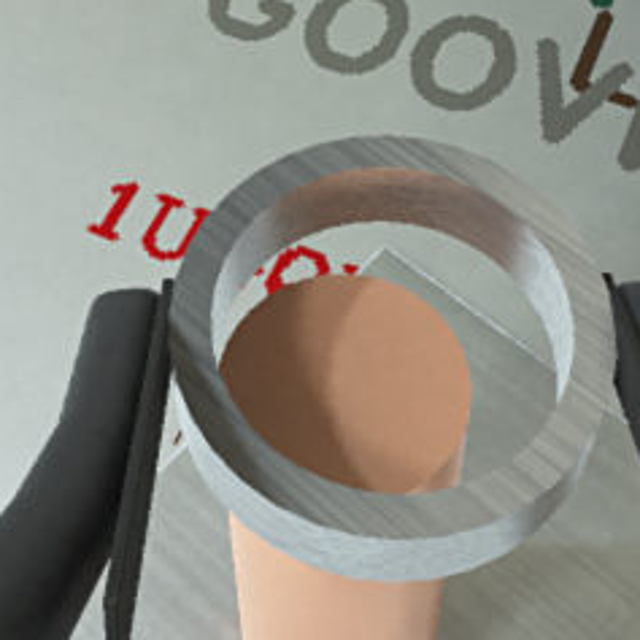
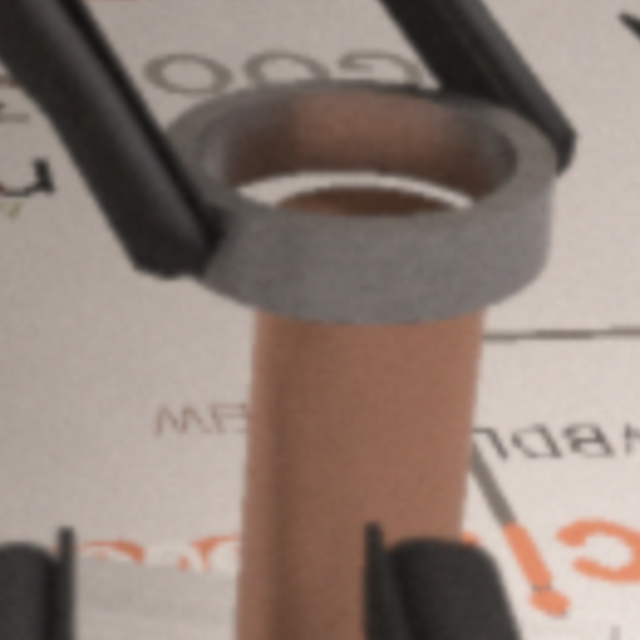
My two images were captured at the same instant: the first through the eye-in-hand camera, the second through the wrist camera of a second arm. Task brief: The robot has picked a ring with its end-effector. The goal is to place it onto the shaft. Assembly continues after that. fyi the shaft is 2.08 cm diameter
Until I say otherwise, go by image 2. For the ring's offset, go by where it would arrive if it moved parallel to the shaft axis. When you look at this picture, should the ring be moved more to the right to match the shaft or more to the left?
right
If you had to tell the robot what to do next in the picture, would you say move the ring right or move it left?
I'd say move it right.
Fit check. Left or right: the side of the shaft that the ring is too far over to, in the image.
Left
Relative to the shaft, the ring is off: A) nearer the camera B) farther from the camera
A
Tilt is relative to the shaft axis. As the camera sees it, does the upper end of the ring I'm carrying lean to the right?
No
